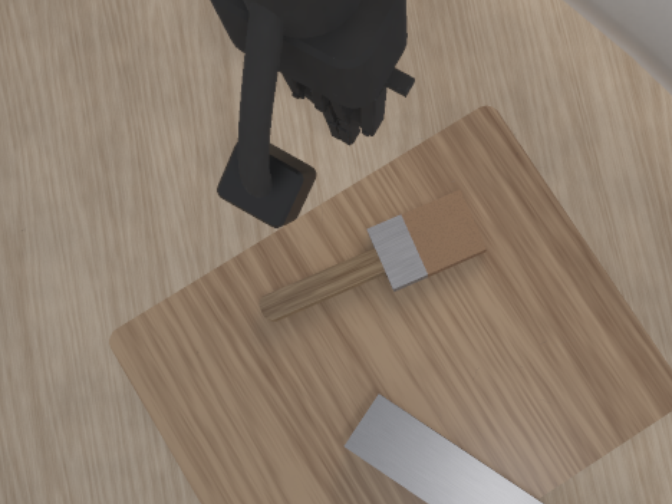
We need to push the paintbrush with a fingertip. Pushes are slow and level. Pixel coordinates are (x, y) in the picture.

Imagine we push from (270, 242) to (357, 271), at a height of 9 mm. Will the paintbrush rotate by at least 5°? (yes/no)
yes
